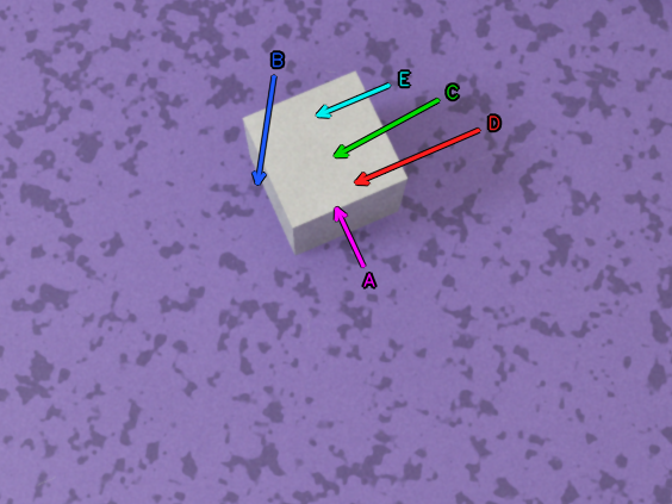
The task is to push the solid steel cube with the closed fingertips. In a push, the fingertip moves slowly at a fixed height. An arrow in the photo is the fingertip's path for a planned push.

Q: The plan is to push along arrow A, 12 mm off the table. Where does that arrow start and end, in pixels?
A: From (363, 265) to (336, 208)

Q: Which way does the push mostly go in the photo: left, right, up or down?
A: up

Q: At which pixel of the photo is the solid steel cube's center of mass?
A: (324, 166)

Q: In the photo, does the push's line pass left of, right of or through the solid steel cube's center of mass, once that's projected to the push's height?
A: Through it

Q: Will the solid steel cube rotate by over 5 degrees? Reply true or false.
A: false
